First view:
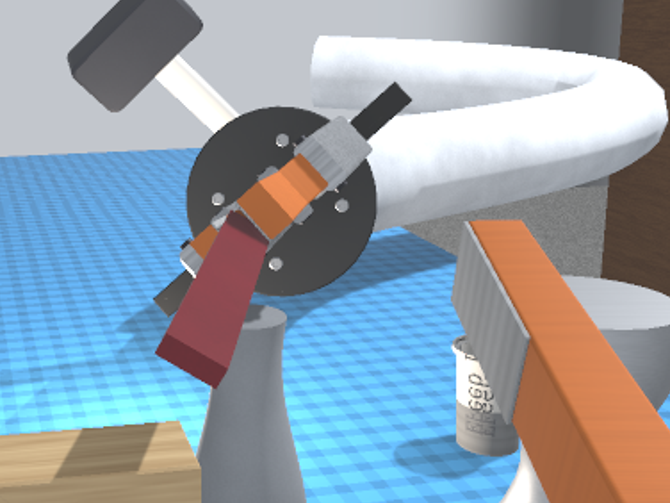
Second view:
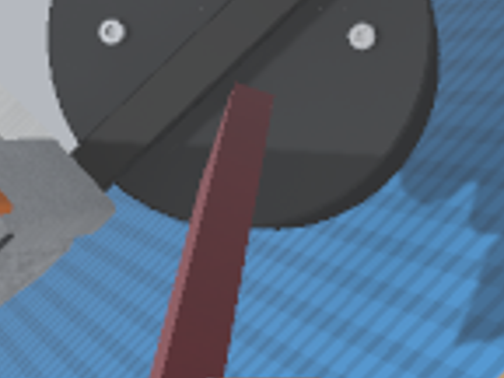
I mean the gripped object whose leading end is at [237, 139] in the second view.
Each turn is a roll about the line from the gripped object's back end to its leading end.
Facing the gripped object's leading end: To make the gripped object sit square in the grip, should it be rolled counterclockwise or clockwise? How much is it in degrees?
clockwise, 18°
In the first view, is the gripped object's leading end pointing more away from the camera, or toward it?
toward
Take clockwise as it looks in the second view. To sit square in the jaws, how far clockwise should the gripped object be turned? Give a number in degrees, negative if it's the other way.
-18
